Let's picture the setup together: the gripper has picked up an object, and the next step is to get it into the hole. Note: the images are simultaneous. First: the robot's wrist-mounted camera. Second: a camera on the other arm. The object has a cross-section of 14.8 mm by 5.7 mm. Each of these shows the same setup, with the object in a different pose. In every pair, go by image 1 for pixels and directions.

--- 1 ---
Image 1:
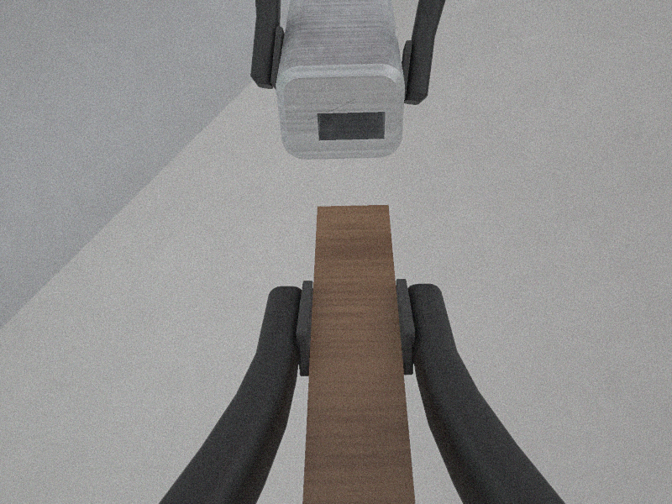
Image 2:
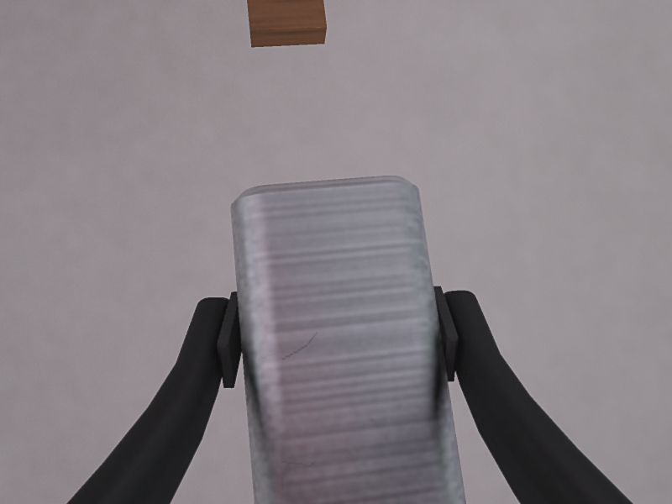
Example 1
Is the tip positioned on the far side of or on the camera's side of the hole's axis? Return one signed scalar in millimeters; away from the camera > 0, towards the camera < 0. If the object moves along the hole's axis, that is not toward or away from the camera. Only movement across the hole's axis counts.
0.0
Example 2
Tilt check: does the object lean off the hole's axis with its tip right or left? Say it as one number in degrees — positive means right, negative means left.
0
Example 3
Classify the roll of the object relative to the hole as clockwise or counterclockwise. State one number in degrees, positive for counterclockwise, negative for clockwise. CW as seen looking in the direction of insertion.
0
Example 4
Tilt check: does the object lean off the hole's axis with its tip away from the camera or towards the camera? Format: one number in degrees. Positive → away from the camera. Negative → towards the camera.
0
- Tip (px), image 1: [353, 215]
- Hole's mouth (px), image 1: [351, 126]
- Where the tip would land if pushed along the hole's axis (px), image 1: [351, 126]

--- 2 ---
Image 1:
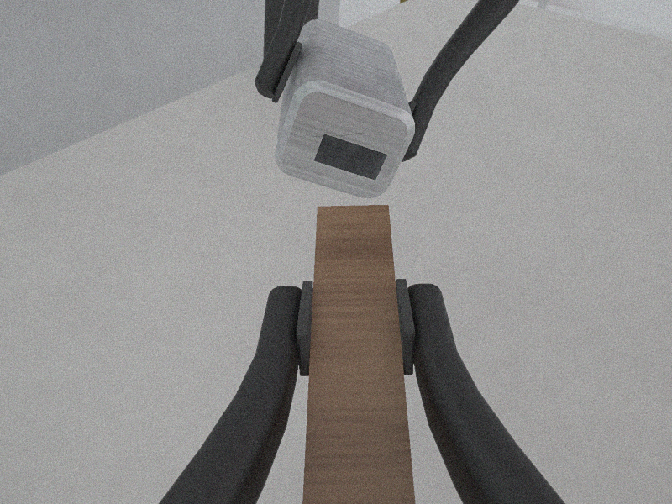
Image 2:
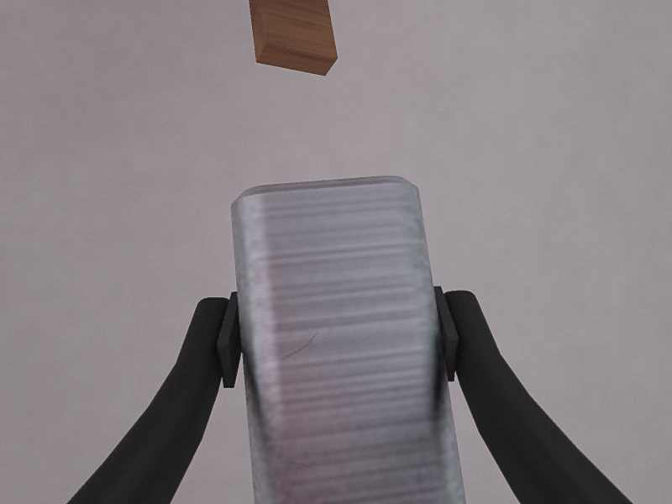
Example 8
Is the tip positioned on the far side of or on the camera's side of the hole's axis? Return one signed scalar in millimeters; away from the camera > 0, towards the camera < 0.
-1.5
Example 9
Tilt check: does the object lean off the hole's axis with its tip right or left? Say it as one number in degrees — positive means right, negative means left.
2
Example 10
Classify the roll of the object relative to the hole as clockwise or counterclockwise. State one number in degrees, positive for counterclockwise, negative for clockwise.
22
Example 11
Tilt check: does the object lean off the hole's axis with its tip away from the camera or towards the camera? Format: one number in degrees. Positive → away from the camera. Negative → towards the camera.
-7
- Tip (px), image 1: [353, 215]
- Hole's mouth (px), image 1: [350, 157]
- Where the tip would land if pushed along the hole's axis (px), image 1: [347, 152]
